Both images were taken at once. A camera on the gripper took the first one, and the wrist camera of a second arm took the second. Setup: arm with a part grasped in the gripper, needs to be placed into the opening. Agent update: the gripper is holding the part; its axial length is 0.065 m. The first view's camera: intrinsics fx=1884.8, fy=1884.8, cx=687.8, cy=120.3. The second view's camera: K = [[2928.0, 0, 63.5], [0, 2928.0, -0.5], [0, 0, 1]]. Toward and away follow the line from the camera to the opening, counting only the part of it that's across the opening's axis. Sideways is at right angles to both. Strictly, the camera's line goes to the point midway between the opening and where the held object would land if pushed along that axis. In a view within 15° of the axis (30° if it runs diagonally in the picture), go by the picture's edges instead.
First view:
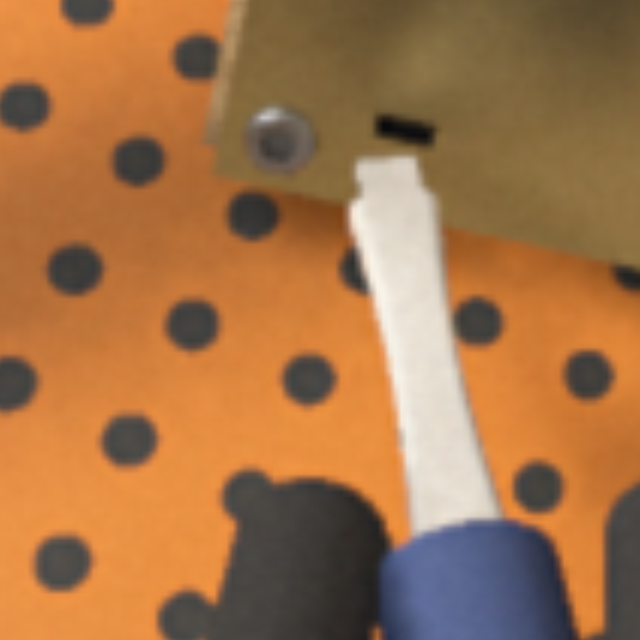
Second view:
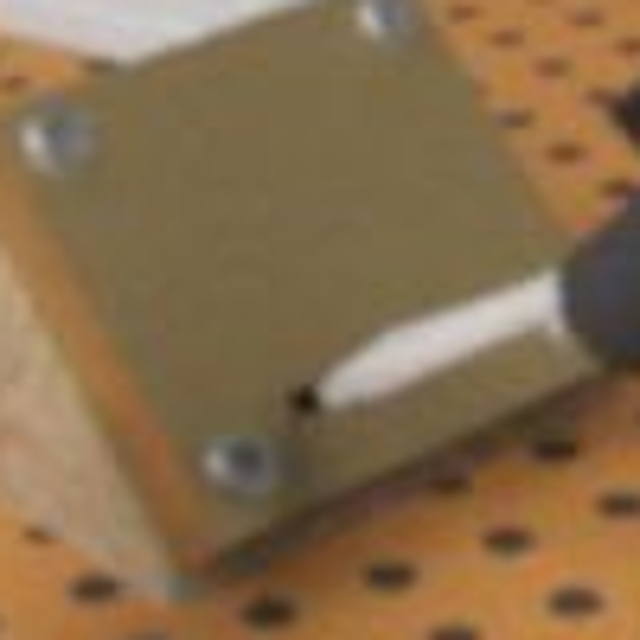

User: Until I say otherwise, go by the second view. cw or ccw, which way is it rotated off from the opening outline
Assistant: ccw
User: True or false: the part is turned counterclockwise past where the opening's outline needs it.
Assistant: True
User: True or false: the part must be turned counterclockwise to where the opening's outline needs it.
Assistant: False
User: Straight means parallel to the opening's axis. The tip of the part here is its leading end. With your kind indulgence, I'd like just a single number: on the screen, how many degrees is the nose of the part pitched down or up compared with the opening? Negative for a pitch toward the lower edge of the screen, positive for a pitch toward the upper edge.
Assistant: +15°
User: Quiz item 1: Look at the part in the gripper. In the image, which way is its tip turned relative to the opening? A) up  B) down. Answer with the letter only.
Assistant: A
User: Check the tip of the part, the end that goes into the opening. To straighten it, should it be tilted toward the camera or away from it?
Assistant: Away from it
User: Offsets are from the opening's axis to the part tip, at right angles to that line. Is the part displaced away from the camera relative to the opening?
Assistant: No
